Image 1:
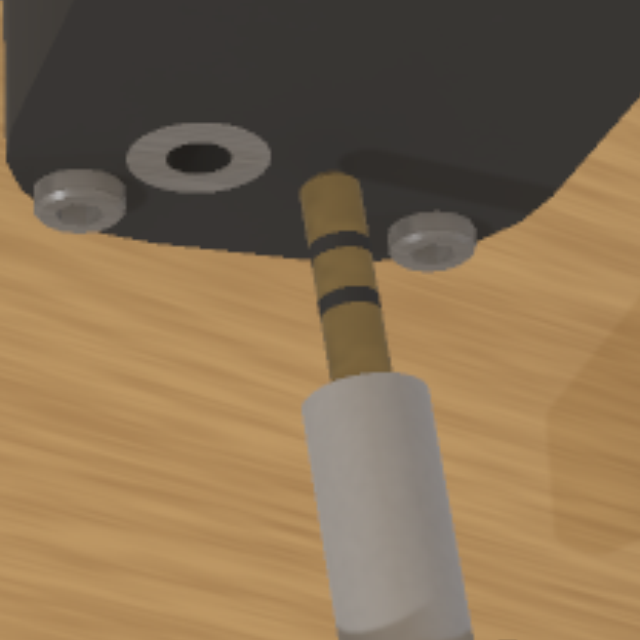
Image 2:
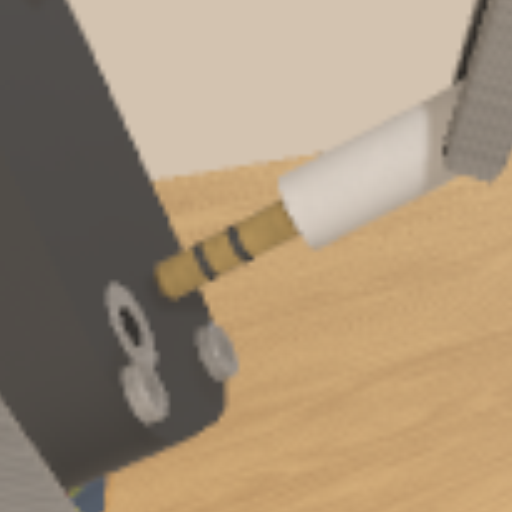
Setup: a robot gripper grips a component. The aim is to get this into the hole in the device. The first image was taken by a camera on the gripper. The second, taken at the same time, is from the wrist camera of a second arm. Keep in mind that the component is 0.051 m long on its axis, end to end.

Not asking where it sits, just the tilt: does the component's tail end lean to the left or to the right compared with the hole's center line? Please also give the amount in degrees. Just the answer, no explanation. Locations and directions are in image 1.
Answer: Right, 5.2°
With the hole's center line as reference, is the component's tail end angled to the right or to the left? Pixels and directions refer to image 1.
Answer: Right
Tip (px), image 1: [328, 181]
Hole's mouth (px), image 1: [198, 158]
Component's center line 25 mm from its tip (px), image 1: [396, 584]
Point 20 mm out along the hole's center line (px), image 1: [213, 481]
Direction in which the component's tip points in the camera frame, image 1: [-0.17, -0.91, 0.38]
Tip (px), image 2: [161, 284]
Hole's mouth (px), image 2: [131, 327]
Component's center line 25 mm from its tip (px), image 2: [408, 155]
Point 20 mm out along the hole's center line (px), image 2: [332, 235]
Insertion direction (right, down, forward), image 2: [-0.83, 0.42, 0.38]
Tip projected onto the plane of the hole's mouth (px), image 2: [144, 292]
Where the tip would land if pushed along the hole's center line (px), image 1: [326, 154]
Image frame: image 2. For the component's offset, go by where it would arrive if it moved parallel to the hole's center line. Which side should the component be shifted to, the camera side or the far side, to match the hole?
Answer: The camera side, 7 mm.
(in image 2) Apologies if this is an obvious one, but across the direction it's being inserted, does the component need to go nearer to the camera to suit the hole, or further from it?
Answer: nearer
